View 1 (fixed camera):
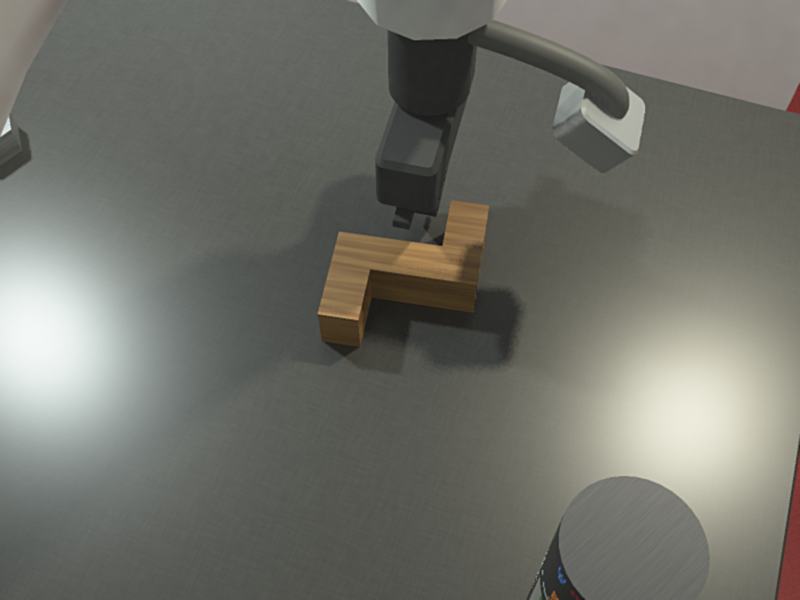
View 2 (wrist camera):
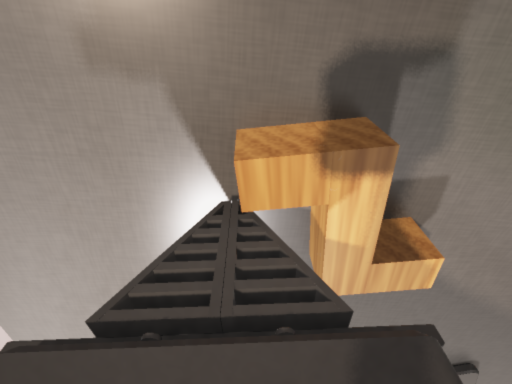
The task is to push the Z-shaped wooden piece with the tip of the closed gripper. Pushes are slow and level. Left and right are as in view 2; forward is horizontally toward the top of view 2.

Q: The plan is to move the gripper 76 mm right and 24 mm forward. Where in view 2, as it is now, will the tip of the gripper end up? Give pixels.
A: (403, 169)

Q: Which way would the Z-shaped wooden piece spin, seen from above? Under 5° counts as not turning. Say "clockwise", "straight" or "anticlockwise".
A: clockwise

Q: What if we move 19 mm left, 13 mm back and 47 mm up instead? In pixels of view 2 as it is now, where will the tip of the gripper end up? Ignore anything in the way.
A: (176, 324)

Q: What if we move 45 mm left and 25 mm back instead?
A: (150, 251)

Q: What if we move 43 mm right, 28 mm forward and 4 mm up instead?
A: (332, 165)
